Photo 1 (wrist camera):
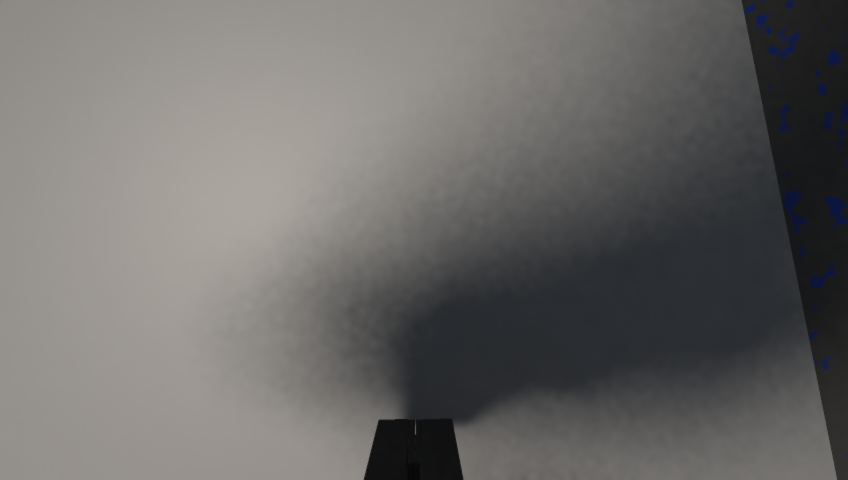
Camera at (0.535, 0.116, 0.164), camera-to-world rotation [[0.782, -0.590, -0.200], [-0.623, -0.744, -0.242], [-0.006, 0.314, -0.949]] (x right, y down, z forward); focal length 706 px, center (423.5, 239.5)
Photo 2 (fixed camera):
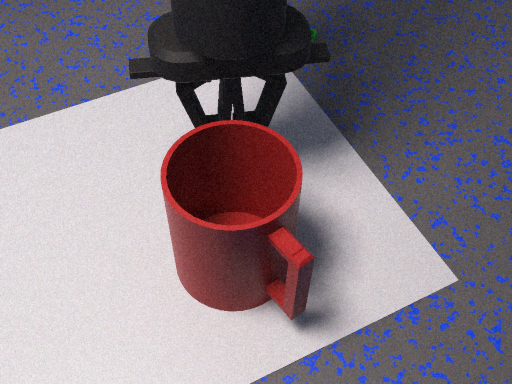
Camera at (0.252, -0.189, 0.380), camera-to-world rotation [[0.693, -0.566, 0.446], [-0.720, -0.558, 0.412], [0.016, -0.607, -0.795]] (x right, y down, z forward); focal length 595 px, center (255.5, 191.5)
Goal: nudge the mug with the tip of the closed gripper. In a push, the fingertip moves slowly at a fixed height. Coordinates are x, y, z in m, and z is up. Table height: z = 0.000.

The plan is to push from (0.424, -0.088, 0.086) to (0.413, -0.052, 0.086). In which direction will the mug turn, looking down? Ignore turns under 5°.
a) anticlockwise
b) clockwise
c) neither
c
